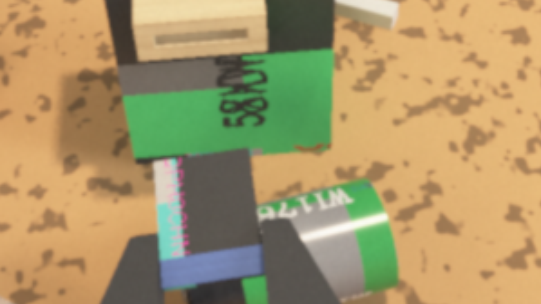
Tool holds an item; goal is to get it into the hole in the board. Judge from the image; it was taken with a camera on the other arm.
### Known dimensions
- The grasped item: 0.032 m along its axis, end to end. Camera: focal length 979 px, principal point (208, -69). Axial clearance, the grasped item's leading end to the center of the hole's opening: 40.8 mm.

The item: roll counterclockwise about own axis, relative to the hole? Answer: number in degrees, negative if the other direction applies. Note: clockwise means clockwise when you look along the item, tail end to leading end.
5

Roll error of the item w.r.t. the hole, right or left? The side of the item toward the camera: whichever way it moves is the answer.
left

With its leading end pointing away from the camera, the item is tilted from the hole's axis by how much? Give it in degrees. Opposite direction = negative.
-8

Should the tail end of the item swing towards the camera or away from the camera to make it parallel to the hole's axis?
towards

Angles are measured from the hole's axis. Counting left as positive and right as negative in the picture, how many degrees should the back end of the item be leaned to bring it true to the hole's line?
3°

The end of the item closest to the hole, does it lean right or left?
It leans left.

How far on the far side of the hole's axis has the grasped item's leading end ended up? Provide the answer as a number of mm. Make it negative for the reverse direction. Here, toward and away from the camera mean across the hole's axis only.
-1.0

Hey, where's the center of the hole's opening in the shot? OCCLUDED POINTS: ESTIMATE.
(201, 38)

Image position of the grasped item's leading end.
(201, 156)

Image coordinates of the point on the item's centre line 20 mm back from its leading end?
(209, 232)

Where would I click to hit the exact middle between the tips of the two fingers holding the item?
(211, 233)

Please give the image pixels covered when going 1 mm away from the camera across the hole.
2.4

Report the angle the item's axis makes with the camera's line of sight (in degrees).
62

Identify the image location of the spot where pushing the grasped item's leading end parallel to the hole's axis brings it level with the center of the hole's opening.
(196, 35)

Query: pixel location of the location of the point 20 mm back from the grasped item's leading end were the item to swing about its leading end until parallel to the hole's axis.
(204, 226)

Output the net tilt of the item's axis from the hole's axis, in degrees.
9
